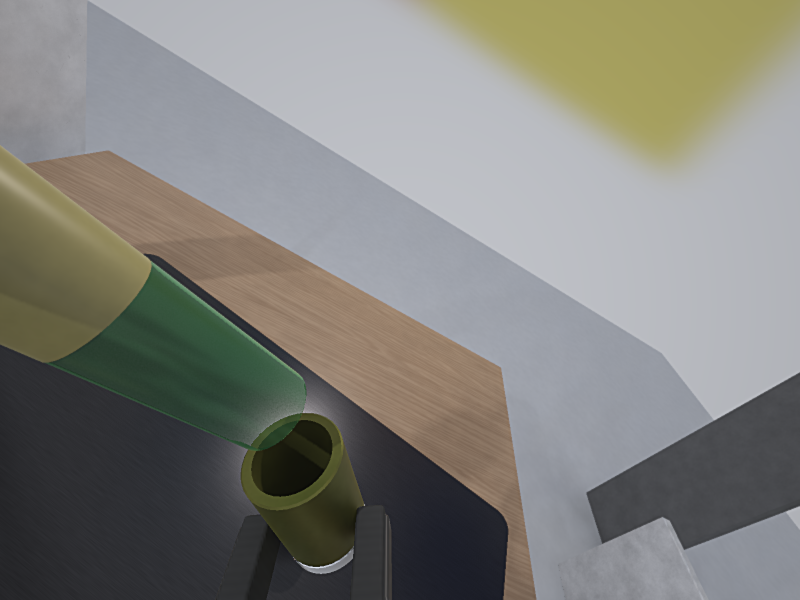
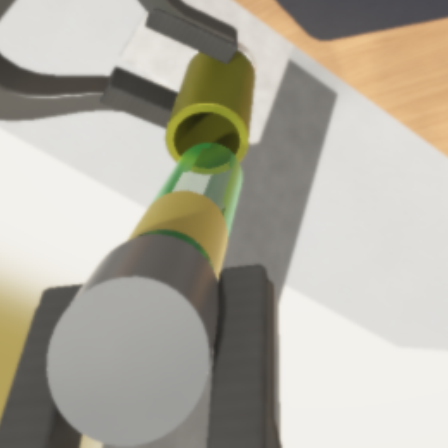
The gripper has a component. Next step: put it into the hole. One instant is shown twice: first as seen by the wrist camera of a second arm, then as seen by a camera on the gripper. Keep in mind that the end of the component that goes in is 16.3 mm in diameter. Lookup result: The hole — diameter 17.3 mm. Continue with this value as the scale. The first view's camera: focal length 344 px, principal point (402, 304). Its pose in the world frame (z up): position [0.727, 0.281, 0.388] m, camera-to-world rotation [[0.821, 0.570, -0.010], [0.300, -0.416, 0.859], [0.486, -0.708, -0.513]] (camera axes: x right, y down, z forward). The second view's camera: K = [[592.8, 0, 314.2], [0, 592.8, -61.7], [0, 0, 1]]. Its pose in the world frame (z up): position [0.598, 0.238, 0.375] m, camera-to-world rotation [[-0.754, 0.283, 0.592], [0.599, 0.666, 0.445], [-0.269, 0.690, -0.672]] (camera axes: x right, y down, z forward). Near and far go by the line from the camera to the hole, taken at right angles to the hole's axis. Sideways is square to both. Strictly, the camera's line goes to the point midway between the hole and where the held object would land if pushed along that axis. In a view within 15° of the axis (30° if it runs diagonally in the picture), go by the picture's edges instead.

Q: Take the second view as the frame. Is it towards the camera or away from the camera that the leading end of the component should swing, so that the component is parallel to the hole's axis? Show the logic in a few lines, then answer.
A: If it were straight, the component would be seen about 39° from end-on
It's seen about 18° from end-on
Its rear end leans 39 - 18 = 21° towards the camera, so its leading end points away from the camera
Answer: Towards
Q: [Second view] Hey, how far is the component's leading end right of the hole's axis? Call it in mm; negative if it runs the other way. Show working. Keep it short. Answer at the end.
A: Leading end at (208, 176), hole at (206, 140)
Gap along the axis ≈ 13.1 mm
Pushed straight in, it lands at (215, 142)
Its miss has a component of 8.5 px right
Scale that way ≈ 3.85 px/mm
Offset = 8.5 / 3.85 = 2.2 mm
Answer: 2.2
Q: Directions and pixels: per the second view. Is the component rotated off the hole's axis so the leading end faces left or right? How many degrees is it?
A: Right, 4 degrees
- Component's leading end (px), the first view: (274, 409)
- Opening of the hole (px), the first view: (292, 454)
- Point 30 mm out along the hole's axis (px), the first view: (242, 356)
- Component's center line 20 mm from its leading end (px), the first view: (192, 361)
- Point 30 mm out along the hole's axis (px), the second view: (188, 227)
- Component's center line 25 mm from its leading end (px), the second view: (191, 216)
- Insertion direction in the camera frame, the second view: [-0.04, -0.29, 0.96]
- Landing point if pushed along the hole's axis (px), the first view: (292, 445)
